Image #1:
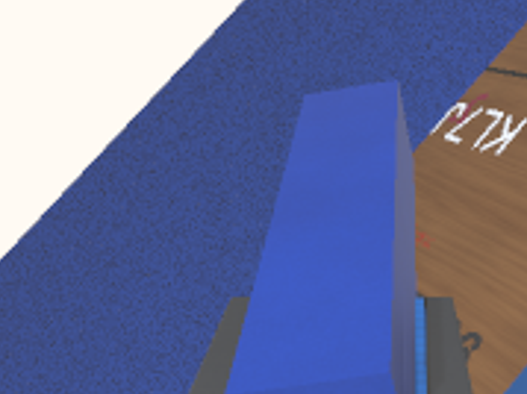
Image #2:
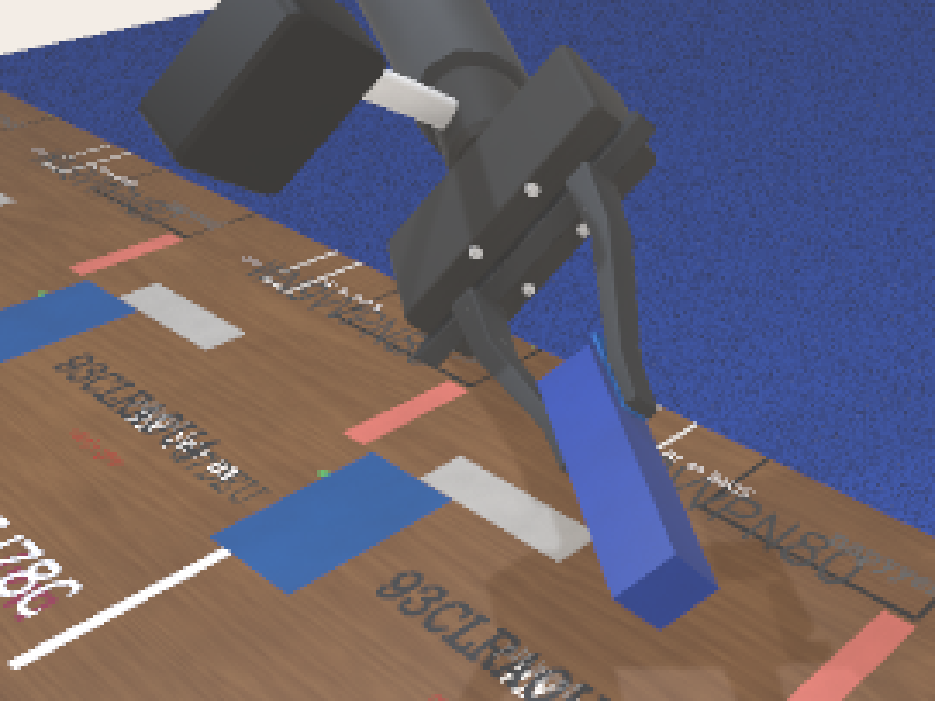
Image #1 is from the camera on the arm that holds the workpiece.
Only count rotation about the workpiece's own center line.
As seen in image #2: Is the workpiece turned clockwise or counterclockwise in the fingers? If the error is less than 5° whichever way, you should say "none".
clockwise
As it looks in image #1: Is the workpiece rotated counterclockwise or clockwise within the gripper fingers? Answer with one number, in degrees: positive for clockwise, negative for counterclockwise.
-10
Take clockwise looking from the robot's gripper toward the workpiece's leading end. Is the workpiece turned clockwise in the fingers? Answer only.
no
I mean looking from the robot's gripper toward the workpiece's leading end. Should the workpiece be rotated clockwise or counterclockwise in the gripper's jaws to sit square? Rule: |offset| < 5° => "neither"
clockwise
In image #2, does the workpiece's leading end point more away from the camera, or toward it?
toward
